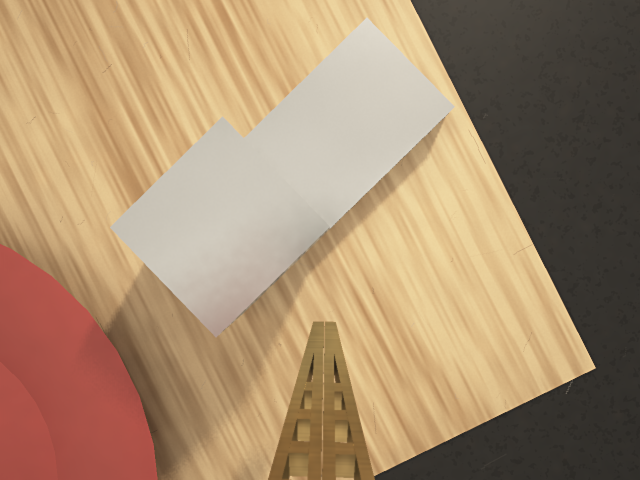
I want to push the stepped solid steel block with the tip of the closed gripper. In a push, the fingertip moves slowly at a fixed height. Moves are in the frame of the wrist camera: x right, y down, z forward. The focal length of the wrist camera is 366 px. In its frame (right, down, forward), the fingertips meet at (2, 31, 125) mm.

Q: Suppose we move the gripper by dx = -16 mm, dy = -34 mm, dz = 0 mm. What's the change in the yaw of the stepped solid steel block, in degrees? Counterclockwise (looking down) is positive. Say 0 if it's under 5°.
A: 0

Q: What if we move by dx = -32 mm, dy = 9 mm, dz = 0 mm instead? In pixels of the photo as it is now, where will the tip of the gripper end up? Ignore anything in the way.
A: (229, 355)

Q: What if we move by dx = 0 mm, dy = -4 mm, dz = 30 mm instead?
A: (323, 301)
